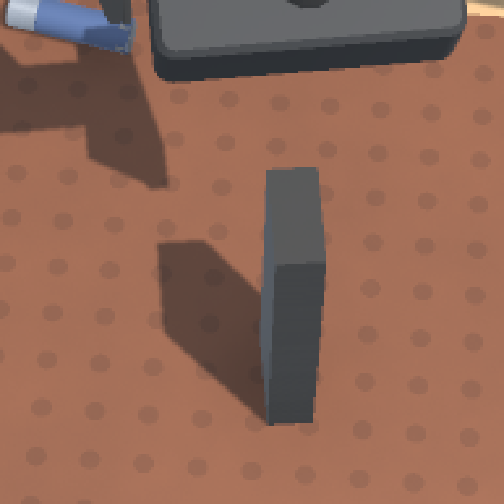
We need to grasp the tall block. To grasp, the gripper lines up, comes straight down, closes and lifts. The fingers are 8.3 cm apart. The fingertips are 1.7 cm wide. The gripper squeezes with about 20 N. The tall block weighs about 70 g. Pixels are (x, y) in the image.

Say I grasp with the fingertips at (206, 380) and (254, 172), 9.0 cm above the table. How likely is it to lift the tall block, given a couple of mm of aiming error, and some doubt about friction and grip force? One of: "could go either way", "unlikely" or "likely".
unlikely
